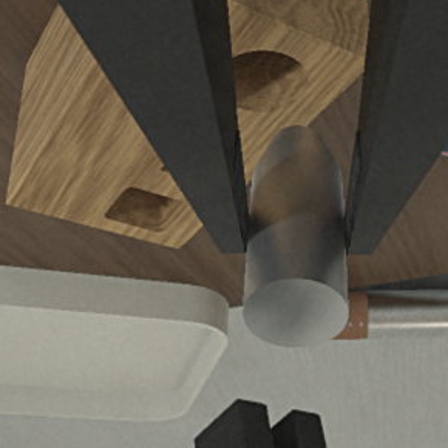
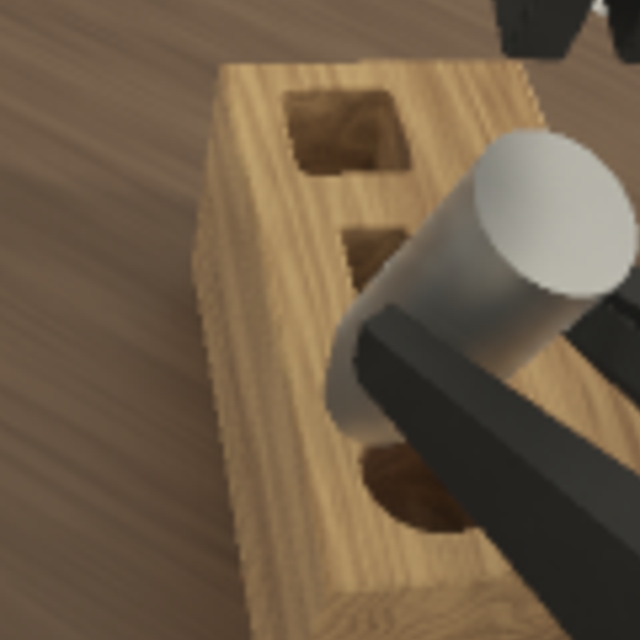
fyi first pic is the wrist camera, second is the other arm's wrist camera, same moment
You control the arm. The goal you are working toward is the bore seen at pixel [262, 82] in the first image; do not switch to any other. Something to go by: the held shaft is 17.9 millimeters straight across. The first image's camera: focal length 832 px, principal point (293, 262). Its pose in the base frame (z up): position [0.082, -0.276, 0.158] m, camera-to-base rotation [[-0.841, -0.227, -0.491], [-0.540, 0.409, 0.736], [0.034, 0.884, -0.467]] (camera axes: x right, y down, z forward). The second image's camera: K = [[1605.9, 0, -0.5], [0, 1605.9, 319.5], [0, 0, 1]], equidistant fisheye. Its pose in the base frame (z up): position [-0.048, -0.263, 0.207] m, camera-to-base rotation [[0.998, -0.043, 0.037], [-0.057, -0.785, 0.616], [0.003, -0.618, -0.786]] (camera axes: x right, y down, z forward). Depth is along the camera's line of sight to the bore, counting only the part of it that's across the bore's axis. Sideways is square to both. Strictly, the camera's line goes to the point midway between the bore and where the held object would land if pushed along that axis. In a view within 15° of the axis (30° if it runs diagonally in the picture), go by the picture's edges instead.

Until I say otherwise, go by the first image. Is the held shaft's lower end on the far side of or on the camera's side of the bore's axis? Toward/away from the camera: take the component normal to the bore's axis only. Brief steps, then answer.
The first image: tip at (297, 148), bore at (262, 82)
The second image: tip at (368, 400), bore at (434, 466)
Let g be the gap along the axis, d the offset away from the first image's camera, and s the offset to the right in the first image
s ≈ 6.8 mm
In the first image it looks 13.4 mm out along the axis: 0.77 g + 0.64 d - 0.02 s = 13.4
In the second image it looks -10.2 mm across the axis (right is positive): -0.9 d - 0.45 s = -10.2
Solving: g = 11.0 mm, d = 7.9 mm
Answer: Far side
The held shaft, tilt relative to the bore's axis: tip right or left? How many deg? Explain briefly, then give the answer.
Tip at (297, 148)
30 mm back along its center line: (296, 250)
If it were straight, that would be at (303, 277)
The difference has a component of 6.7 px left
At about 5.36 px/mm, that's 6.7 / 5.36 = 1.2 mm
Its tail end leans asin(1.2 / 30) = 2° that way, so its tip points right
Answer: 2° right
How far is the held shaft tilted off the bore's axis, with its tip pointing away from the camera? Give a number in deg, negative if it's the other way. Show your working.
If it were straight, the held shaft would be seen about 54° from end-on
It's seen about 38° from end-on
Its tail end leans 54 - 38 = 16° towards the camera, so its tip points away from the camera
Answer: +16
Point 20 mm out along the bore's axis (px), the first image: (263, 163)
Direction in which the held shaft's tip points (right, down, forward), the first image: [0.01, -0.72, 0.70]
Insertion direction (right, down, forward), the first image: [-0.03, -0.88, 0.47]
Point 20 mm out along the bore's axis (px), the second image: (472, 370)
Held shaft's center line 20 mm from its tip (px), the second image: (442, 326)
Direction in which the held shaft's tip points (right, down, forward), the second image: [-0.20, 0.43, 0.88]
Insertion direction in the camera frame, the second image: [0.00, 0.62, 0.79]
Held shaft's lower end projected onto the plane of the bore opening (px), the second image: (351, 451)
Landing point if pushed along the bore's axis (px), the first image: (295, 106)
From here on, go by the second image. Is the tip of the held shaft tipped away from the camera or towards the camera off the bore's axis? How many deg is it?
6° away
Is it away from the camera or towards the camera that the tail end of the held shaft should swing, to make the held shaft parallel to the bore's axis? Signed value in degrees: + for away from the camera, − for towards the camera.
+6
